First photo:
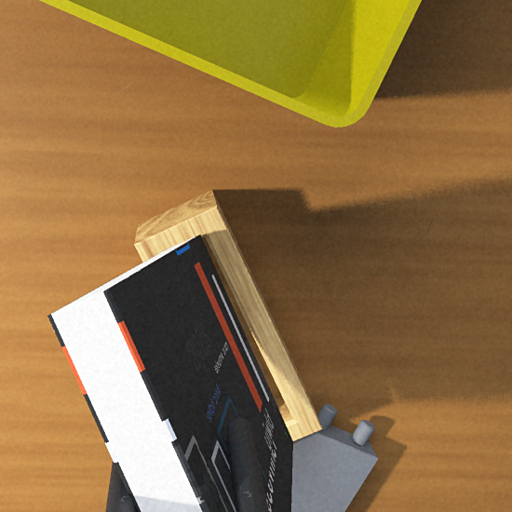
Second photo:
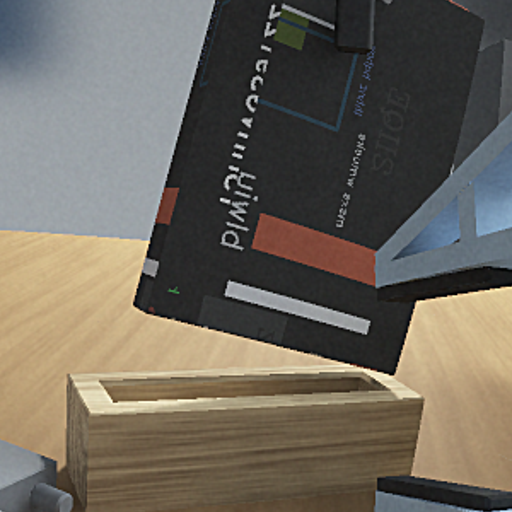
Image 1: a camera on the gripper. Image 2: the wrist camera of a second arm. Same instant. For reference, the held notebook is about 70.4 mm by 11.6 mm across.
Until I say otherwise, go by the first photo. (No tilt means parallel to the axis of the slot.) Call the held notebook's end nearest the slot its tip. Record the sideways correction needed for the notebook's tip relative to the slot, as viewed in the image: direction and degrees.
Left, 9°
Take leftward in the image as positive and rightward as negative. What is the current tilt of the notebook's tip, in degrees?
-9°
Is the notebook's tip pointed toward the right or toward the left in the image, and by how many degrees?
Toward the right, 9°
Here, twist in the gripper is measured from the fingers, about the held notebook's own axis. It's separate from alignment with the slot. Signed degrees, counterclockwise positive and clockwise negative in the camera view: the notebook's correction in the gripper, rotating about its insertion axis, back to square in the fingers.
-23°
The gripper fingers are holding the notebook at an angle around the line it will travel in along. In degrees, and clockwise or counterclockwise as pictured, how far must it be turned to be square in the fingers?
23 degrees, clockwise
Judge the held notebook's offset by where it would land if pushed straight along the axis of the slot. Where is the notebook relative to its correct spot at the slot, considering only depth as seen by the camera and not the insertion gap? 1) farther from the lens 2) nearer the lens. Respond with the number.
2
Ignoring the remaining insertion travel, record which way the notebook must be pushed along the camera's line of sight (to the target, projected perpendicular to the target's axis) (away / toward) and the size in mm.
Away, 4.3 mm
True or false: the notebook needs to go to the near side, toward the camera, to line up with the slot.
False
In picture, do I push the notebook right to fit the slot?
Yes
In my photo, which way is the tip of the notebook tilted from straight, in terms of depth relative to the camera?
Away from the camera
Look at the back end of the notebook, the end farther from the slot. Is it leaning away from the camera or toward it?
Toward it
